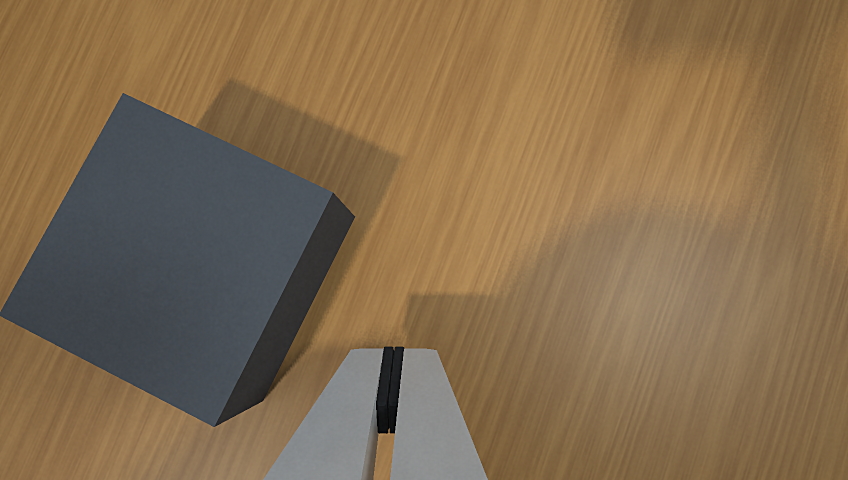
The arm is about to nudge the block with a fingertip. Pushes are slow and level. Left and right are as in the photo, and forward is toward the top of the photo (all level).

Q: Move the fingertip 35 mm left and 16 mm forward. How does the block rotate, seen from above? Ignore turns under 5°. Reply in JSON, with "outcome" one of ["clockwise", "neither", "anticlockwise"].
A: {"outcome": "neither"}
